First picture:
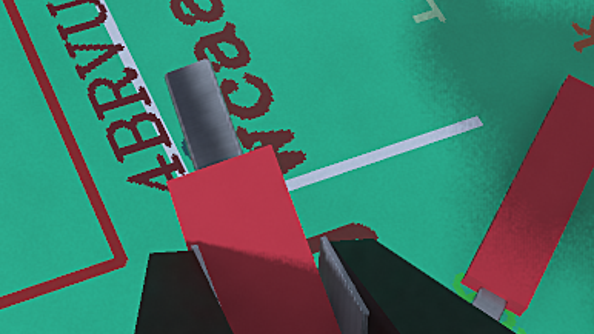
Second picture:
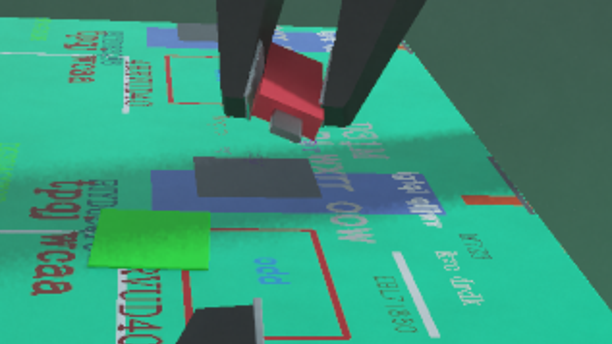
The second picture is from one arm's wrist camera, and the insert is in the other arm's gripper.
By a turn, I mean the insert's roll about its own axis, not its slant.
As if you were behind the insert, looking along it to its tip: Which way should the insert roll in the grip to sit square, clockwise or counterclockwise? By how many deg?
19° clockwise

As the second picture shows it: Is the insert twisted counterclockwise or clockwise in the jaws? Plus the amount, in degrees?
19° clockwise

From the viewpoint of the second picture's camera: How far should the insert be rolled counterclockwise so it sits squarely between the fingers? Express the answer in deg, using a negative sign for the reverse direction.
19

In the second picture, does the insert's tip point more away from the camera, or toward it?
Toward

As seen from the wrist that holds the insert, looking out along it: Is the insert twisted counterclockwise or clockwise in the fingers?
Counterclockwise
